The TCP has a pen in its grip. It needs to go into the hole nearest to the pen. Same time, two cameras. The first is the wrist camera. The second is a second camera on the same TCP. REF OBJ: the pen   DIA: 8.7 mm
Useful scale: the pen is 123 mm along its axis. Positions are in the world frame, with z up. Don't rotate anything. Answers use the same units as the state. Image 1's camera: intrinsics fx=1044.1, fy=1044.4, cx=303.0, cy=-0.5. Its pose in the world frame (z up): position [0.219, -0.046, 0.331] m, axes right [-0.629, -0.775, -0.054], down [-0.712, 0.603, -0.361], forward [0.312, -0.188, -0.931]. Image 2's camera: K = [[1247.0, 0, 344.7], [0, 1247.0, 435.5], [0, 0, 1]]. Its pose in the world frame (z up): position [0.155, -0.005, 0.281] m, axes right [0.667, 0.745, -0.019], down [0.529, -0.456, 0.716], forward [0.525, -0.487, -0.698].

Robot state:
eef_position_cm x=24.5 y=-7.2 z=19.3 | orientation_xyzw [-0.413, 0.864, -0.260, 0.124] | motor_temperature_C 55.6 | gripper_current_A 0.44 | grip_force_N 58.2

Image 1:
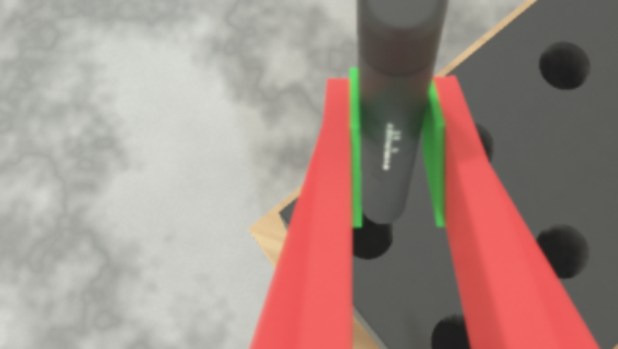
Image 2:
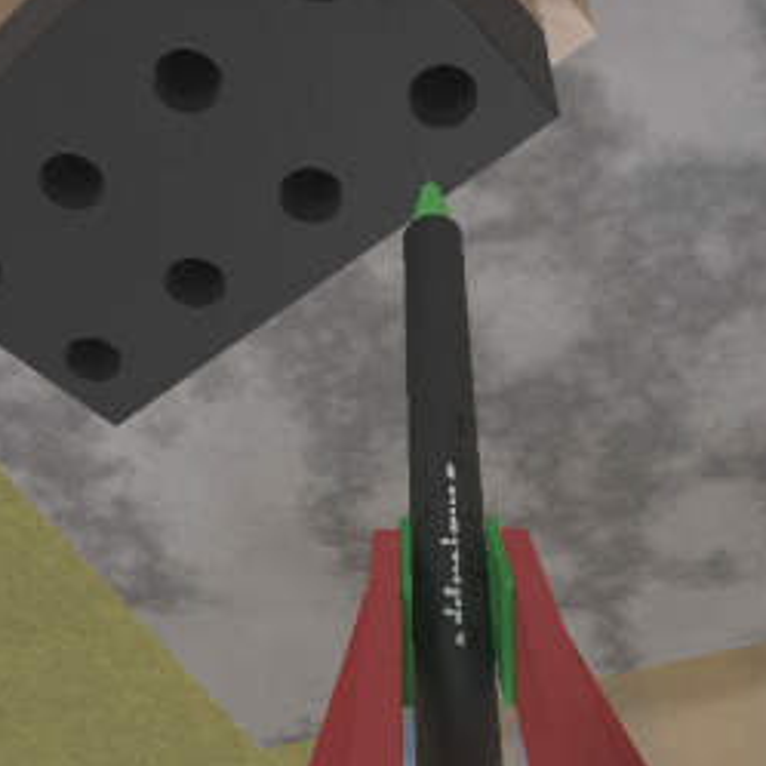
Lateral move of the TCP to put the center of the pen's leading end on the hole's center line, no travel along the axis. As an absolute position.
x=24.7 y=-7.0 z=19.3

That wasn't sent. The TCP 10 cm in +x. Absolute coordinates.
x=34.5 y=-7.2 z=19.3

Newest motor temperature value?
55.6 C
